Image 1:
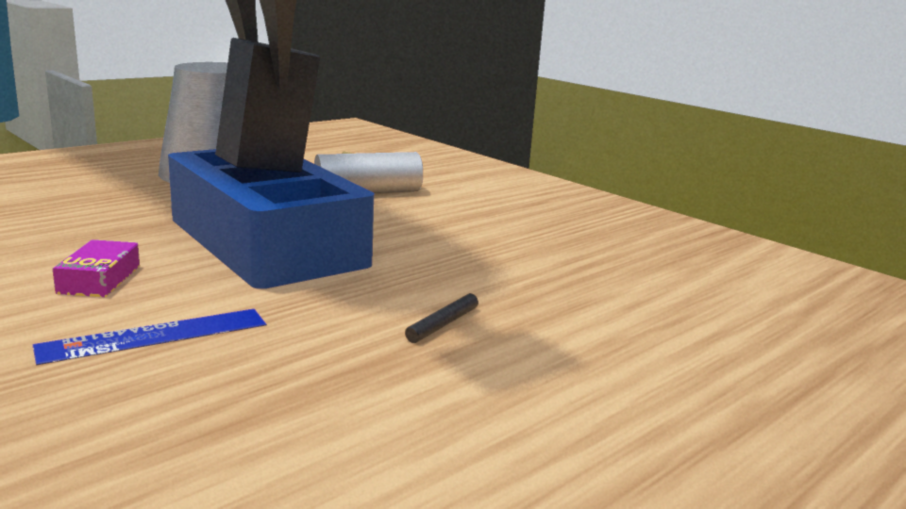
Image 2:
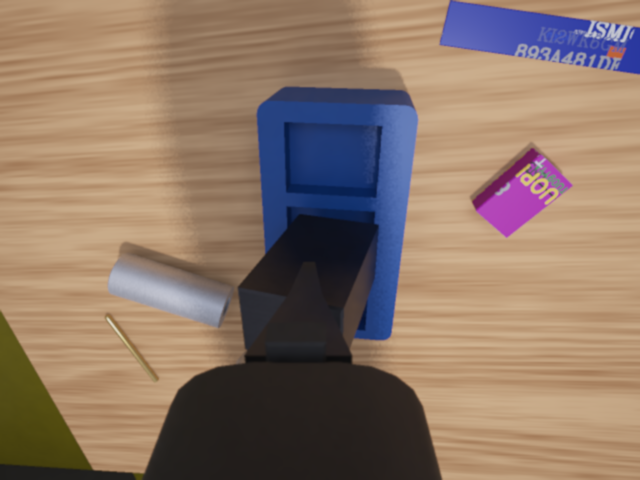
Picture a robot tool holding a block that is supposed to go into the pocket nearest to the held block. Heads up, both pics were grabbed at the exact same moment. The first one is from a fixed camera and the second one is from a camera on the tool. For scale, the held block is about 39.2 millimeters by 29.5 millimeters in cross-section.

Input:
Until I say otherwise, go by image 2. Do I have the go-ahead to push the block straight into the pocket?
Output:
No. Swing the block's back end 10° right, pivoting on its tip. Shift the block 4.7 mm left. Then slide it straight in.
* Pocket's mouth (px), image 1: (266, 172)
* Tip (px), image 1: (258, 164)
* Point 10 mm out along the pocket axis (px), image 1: (266, 155)
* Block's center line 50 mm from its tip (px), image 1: (271, 75)
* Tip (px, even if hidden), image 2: (338, 245)
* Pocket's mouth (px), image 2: (329, 239)
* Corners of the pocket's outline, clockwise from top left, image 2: (286, 206), (375, 211), (370, 270), (288, 264)
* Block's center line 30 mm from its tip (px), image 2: (319, 277)
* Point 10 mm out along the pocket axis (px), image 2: (327, 249)
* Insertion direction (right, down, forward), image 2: [0.12, -0.48, 0.87]
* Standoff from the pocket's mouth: 4.9 mm
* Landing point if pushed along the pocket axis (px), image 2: (338, 240)
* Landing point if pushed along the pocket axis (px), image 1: (258, 172)
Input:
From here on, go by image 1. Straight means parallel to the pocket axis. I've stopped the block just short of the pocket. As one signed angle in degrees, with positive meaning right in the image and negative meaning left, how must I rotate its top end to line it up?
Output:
-9°
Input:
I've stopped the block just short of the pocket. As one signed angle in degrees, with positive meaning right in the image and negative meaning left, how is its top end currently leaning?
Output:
9°
